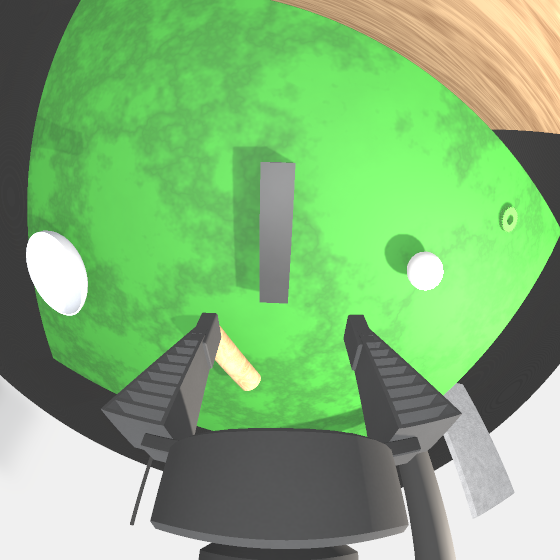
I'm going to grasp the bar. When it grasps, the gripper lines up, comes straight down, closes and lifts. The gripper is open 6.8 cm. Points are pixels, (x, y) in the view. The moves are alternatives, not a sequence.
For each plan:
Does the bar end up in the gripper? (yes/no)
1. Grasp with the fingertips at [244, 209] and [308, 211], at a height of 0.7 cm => yes
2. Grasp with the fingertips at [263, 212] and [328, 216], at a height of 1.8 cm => no
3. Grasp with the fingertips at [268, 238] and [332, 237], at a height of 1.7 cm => no
